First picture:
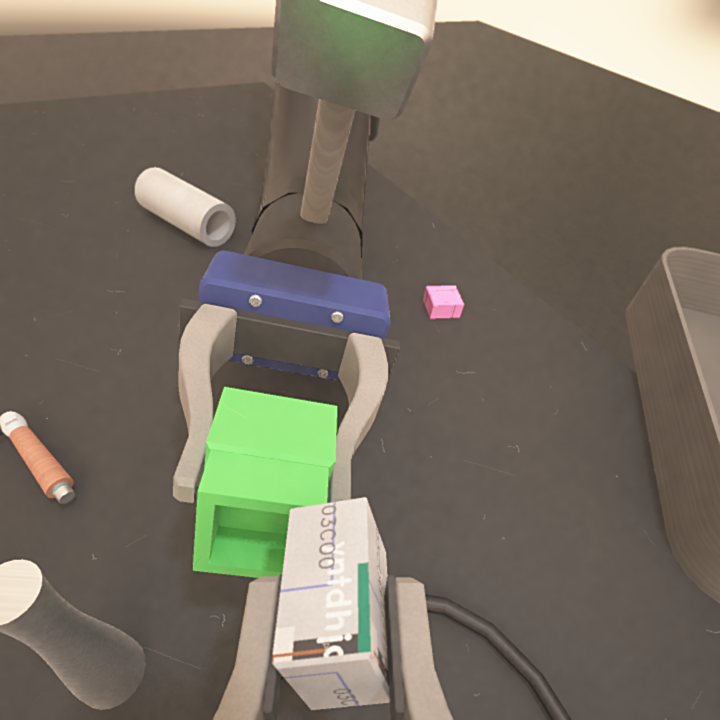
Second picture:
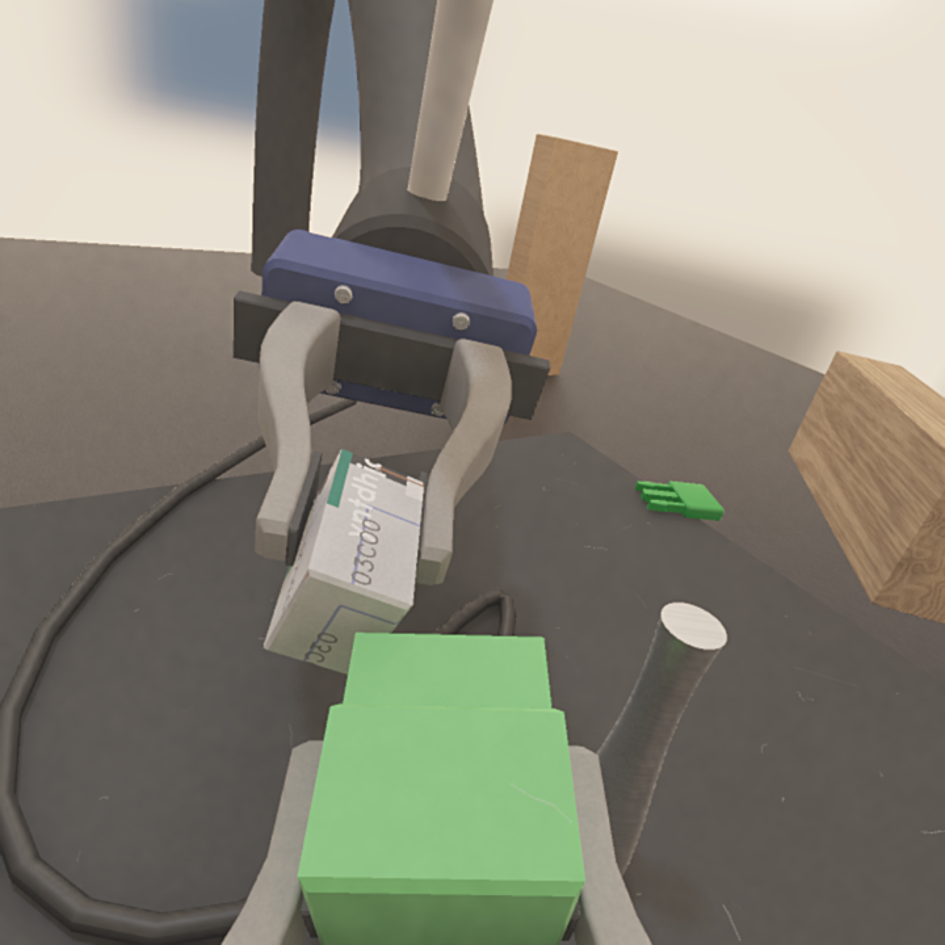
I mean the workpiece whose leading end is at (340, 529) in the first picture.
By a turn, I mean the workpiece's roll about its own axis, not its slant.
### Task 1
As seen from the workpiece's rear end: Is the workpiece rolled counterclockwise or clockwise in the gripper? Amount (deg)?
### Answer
counterclockwise, 15 degrees
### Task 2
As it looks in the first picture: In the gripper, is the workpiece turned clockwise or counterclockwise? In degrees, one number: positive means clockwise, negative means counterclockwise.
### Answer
-15
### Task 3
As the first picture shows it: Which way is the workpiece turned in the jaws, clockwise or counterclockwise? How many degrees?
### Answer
counterclockwise, 15 degrees
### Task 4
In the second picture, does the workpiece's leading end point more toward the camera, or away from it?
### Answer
toward
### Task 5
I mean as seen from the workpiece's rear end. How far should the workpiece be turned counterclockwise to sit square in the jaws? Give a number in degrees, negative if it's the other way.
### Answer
-15
